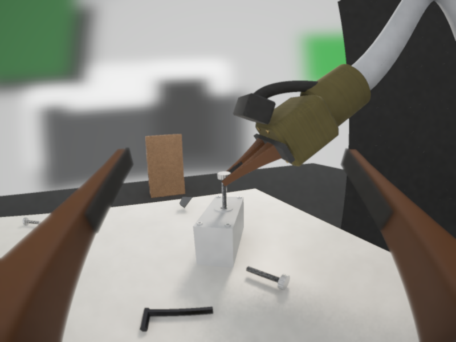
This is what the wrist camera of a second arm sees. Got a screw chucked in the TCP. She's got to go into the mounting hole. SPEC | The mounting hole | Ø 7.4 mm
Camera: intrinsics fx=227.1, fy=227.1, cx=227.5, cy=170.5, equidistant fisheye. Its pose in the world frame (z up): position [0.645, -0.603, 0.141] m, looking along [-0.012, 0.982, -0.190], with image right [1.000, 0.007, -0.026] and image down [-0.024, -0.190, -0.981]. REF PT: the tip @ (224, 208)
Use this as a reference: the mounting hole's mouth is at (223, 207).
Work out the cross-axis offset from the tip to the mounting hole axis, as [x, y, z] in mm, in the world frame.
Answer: [-1.3, 3.9, 0.0]
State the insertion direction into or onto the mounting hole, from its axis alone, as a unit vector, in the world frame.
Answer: [0.00, 0.00, -1.00]
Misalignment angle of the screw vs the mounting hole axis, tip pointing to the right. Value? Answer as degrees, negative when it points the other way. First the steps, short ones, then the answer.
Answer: Tip at (224, 208)
30 mm back along its center line: (224, 184)
If it were straight, that would be at (223, 183)
The difference has a component of 0.2 px to the right
At about 0.89 px/mm, that's 0.2 / 0.89 = 0.2 mm
Its top leans asin(0.2 / 30) = 0° that way
Final answer: 0
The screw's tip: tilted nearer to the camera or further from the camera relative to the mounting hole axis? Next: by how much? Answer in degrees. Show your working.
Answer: If it were straight, the screw would be seen about 70° from end-on
It's seen about 66° from end-on
Its top leans 70 - 66 = 4° nearer to the camera, so its tip points further from the camera
Final answer: further, 4°
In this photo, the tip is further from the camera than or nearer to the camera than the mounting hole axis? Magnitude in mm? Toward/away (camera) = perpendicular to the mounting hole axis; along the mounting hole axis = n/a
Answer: Hard to tell from this view: probably between 14.0 mm nearer and 1.0 mm further. I'd look again from closer, or from another side.
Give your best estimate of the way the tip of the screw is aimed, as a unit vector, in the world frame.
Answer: [-0.01, 0.07, -1.00]
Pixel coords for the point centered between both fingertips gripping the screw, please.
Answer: (222, 181)
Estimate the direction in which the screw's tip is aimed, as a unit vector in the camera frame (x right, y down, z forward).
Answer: [0.02, 0.97, 0.26]
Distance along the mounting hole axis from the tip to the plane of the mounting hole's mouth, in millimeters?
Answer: 0.3 mm
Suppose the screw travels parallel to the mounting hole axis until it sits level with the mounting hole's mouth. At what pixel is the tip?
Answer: (224, 209)
